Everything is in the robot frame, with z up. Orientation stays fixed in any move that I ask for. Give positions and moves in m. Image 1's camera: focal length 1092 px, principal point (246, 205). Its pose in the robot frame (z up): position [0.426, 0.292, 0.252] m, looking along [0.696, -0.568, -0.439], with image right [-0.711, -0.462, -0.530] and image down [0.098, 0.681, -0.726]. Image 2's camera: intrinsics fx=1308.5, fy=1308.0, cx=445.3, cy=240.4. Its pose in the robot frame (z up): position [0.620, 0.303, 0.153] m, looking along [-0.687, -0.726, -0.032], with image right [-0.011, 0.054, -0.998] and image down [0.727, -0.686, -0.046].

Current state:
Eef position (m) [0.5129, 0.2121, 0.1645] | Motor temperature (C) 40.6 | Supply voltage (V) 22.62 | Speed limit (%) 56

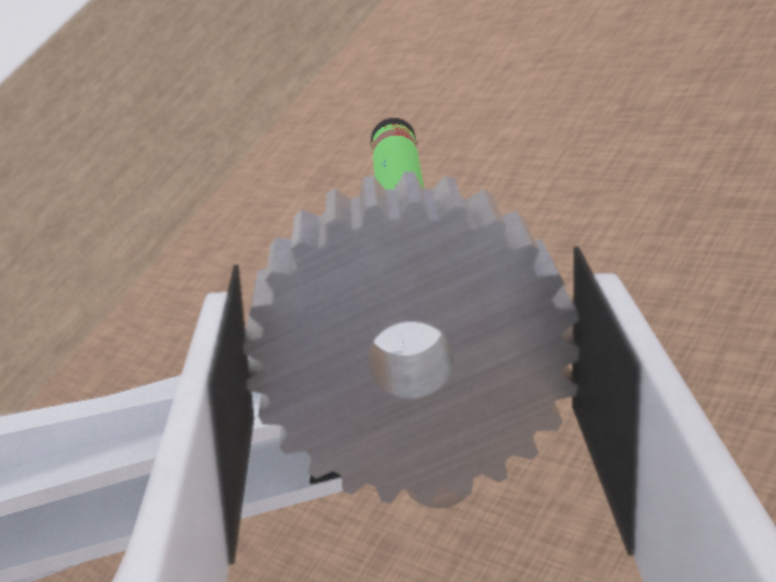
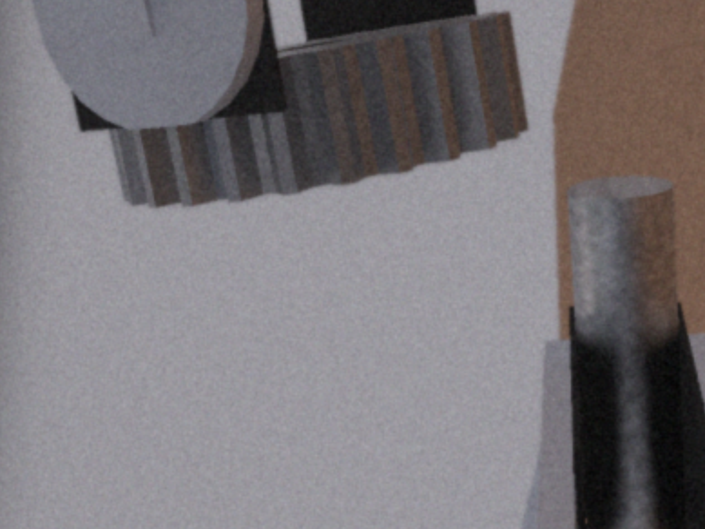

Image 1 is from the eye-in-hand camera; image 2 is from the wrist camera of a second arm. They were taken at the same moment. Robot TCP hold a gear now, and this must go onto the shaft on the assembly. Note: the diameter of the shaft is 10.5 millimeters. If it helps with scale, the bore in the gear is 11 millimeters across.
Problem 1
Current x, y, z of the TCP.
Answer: [0.5129, 0.2121, 0.1645]
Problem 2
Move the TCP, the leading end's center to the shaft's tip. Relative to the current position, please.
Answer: [0.0080, 0.0058, -0.0299]
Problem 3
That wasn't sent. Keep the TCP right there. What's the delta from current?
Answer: [0.0000, 0.0000, 0.0000]
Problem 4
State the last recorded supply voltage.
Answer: 22.62 V
